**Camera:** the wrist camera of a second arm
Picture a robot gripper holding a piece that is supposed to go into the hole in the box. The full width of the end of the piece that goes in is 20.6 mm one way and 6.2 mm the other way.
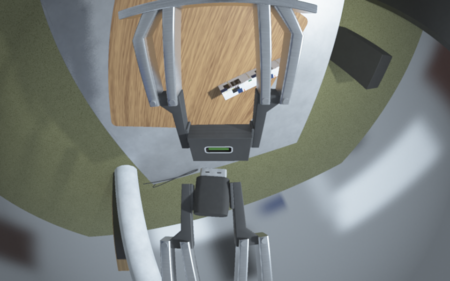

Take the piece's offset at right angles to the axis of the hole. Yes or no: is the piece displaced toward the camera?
No
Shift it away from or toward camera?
Toward
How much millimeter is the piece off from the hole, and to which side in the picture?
3.5 mm to the left
